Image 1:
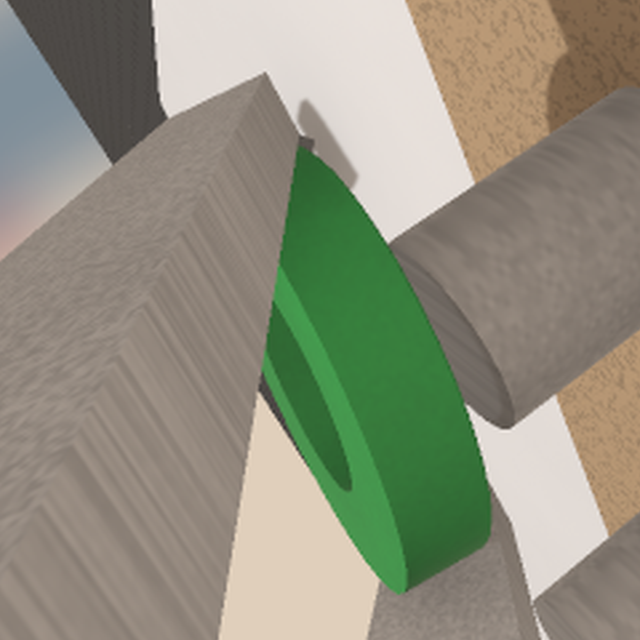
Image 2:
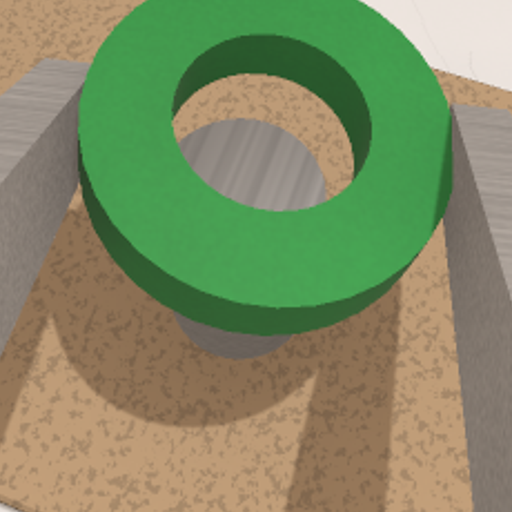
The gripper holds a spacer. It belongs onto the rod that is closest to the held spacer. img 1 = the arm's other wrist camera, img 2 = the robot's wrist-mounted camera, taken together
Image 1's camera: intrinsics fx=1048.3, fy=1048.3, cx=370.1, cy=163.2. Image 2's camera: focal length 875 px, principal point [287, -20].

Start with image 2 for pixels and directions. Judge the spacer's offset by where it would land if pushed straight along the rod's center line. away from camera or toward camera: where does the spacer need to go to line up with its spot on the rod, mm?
toward camera, 3 mm
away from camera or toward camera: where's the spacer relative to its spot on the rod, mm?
away from camera, 3 mm
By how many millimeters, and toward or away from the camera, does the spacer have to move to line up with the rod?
3 mm toward the camera.
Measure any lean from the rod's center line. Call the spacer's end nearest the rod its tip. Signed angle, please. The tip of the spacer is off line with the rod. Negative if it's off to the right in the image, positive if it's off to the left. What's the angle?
9°
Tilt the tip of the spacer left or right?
Right
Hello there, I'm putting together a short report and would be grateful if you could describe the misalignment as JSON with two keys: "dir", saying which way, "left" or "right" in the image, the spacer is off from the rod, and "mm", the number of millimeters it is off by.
{"dir": "right", "mm": 3}
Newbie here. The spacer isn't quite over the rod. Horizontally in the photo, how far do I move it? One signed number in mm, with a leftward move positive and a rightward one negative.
+3 mm
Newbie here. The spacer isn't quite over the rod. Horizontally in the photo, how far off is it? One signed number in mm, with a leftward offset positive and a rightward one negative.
-3 mm
